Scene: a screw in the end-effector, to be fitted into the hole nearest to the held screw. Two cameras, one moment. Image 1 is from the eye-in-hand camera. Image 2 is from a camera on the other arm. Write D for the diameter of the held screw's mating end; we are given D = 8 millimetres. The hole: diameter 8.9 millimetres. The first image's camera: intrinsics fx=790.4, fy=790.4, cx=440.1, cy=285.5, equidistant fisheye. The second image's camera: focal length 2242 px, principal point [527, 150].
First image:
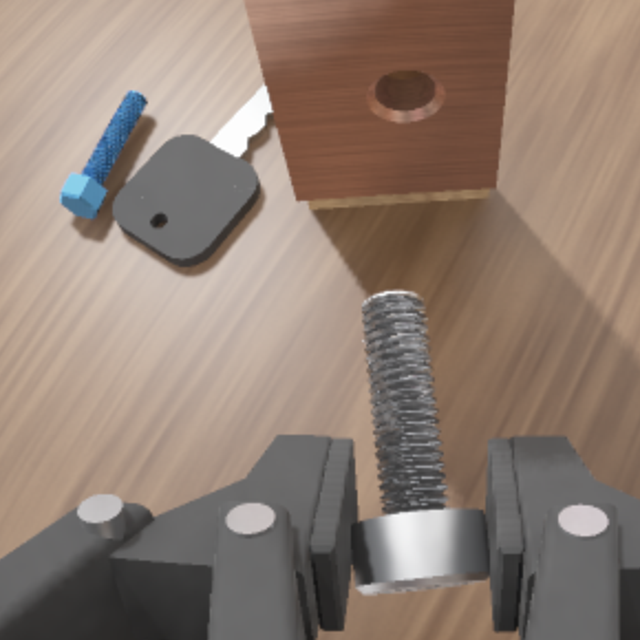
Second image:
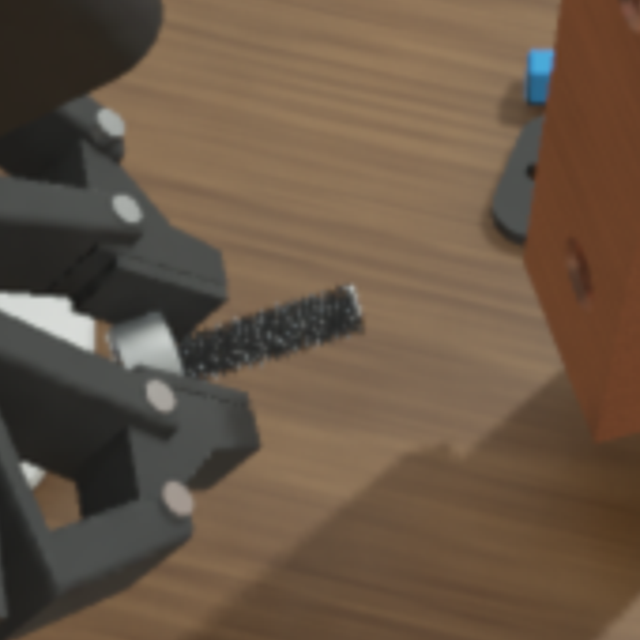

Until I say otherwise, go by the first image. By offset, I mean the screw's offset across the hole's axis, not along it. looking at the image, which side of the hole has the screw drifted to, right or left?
left

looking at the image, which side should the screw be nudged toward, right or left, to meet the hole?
right

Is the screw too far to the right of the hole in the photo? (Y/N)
N

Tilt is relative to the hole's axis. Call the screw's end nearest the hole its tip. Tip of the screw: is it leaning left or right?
Left.

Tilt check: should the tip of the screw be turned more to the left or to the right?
right

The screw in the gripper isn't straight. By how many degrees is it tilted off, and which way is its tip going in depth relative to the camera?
4°, tip toward the camera

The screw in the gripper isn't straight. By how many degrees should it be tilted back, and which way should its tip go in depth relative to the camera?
4°, tip away from the camera

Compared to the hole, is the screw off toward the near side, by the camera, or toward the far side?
Toward the far side, 0.8 mm.

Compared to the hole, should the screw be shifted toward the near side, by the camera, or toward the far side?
Toward the near side, 0.8 mm.
